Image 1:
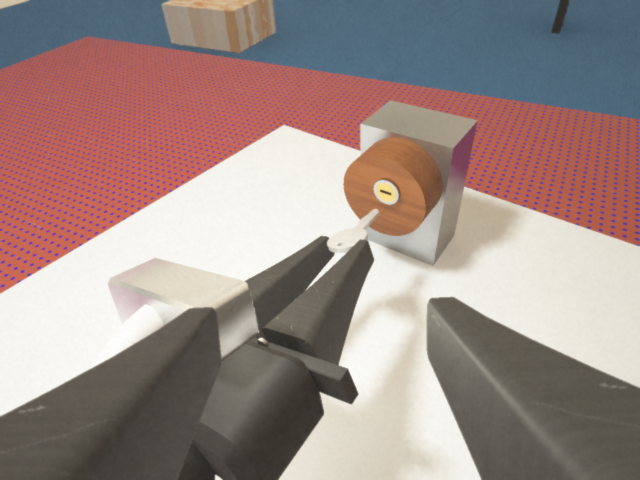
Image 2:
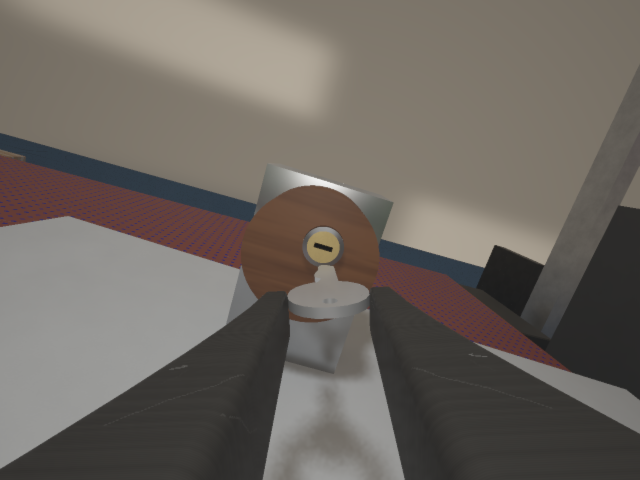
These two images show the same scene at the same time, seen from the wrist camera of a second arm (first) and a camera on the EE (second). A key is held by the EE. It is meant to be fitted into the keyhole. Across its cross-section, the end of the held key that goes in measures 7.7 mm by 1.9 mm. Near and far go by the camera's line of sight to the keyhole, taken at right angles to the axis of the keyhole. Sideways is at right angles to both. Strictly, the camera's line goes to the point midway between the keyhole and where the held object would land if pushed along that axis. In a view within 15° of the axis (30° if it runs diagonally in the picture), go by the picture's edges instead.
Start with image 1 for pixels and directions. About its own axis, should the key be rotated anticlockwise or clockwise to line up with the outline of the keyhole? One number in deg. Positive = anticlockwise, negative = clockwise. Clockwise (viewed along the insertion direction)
-20
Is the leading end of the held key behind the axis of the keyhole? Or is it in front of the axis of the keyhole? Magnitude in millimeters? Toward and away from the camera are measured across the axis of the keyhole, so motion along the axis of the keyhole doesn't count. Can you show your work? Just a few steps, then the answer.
Image 1: tip at [375, 210], keyhole at [385, 192]
Image 2: tip at [323, 267], keyhole at [323, 247]
Let g be the gap along the axis, d the offset away from image 1's camera, and s the offset to the right in image 1
s ≈ 3.2 mm
In image 1 it looks 12.0 mm out along the axis: 0.68 g + 0.73 d - 0.01 s = 12.0
In image 2 it looks 0.3 mm across the axis (right is positive): -0.71 d + 0.7 s = 0.3
Solving: g = 14.8 mm, d = 2.7 mm
Answer: behind, 2.7 mm
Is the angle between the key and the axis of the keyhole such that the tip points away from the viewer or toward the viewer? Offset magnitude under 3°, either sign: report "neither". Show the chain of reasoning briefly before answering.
If it were straight, the key would be seen about 46° from end-on
It's seen about 41° from end-on
Its rear end leans 46 - 41 = 5° toward the viewer, so its tip points away from the viewer
Answer: away
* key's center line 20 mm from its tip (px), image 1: [360, 226]
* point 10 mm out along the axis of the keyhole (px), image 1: [378, 200]
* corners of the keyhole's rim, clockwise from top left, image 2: [314, 242], [333, 247], [331, 252], [313, 247]
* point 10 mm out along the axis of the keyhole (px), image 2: [322, 253]
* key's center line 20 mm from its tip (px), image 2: [325, 282]
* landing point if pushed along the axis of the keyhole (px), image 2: [323, 257]
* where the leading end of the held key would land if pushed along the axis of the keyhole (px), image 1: [387, 198]
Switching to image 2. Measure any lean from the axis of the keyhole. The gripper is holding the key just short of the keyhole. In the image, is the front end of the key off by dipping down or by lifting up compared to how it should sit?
down
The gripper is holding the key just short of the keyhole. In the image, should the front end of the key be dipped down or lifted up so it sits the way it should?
up
